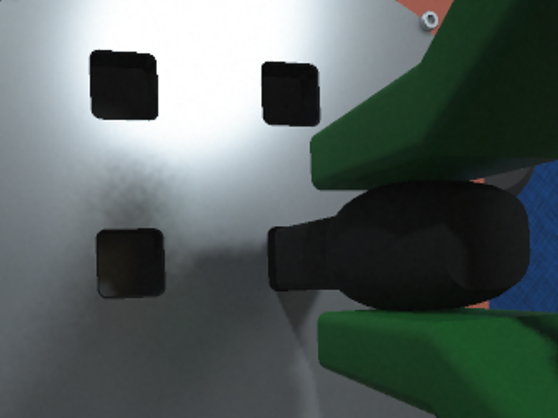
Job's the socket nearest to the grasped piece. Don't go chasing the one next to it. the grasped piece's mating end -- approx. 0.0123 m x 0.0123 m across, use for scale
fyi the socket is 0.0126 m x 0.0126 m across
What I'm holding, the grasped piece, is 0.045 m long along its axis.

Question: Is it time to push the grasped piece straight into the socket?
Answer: Yes. It's lined up and straight, so guide it straight in.
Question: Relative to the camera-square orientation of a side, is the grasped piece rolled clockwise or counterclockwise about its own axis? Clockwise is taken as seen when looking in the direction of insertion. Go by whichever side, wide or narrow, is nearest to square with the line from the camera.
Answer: clockwise
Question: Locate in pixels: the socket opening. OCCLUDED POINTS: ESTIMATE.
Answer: (297, 258)
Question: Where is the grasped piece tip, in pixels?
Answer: (301, 257)
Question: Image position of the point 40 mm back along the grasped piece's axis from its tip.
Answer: (453, 243)
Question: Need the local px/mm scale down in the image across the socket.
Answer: 4.8
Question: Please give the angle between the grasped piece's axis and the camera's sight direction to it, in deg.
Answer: 29°
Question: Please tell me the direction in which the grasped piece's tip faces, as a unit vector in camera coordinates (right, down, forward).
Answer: [-0.24, 0.02, 0.97]
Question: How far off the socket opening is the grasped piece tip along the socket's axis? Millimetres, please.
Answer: 1.9 mm
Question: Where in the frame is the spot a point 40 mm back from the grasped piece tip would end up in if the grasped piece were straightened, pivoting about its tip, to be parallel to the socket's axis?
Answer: (453, 243)
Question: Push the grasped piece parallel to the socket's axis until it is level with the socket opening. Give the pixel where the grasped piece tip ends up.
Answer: (297, 258)
